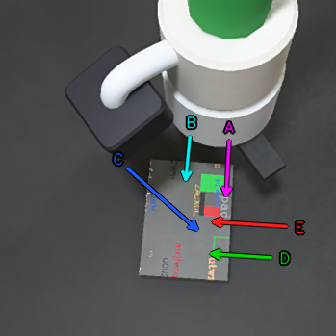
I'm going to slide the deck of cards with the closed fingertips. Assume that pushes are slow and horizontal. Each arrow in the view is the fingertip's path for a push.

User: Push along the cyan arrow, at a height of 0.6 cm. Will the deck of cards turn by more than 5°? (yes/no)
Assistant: no
